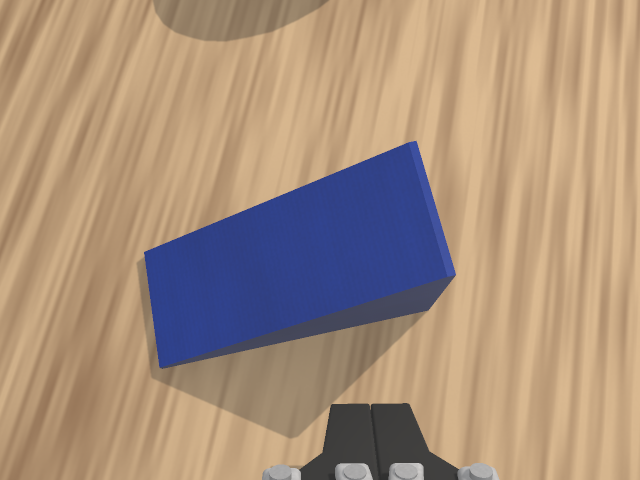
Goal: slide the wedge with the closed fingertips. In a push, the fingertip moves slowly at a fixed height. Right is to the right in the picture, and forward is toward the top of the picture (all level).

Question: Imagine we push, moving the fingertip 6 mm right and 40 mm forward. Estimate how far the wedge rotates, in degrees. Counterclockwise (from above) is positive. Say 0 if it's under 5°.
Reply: 20

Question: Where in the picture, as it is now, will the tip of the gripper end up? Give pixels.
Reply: (389, 269)

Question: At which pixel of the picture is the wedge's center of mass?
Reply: (321, 261)

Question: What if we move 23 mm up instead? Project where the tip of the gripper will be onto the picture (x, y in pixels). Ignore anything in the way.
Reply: (376, 419)

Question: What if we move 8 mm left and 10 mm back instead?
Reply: (337, 466)
